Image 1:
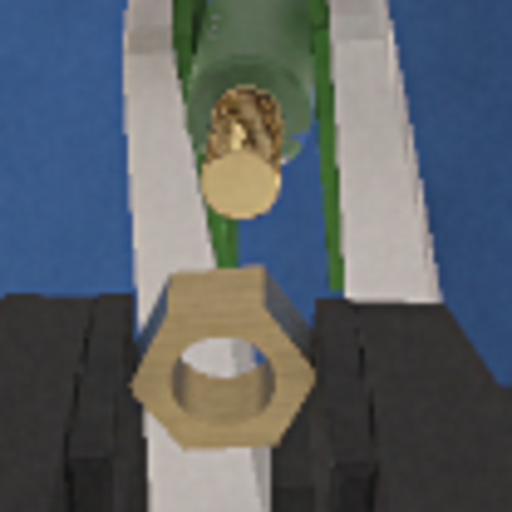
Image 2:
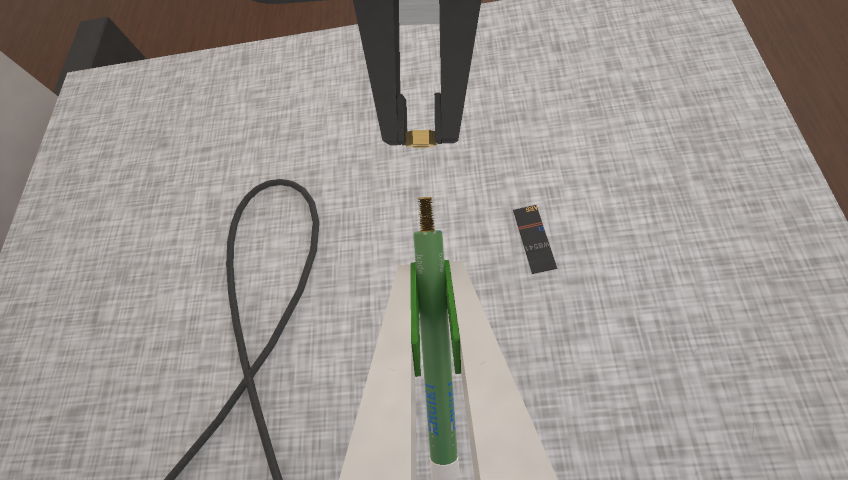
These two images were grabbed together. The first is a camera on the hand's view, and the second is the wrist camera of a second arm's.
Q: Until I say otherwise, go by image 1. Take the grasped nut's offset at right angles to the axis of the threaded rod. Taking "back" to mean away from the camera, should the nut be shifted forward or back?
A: forward
